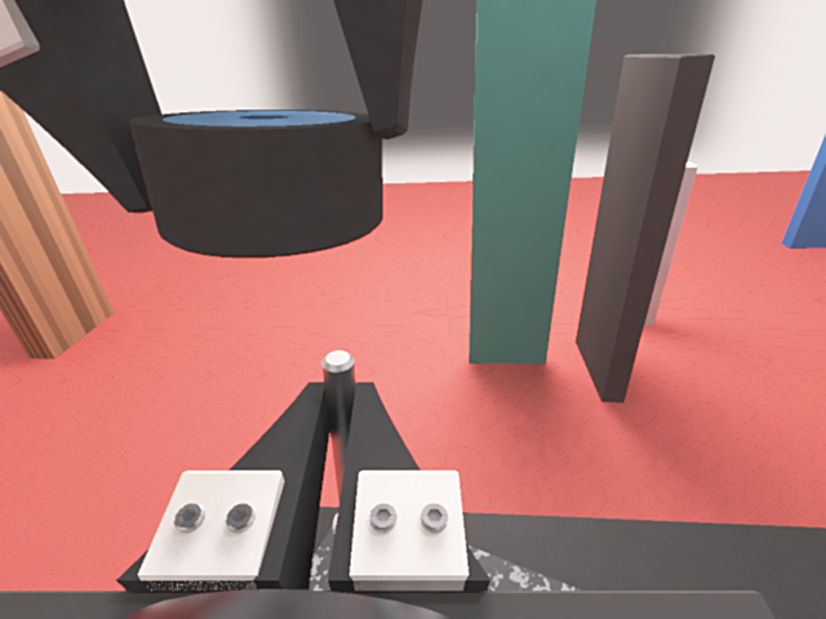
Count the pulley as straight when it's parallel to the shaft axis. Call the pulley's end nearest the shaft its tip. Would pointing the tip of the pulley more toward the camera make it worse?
Yes
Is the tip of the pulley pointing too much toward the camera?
Yes
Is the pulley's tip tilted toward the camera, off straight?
Yes.
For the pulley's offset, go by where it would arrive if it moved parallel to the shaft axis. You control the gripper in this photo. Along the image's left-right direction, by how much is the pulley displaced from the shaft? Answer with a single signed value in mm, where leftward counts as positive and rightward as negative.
+8.2 mm
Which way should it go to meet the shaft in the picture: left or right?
Right
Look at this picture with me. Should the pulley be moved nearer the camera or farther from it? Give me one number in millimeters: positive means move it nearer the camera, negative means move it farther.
+6.3 mm
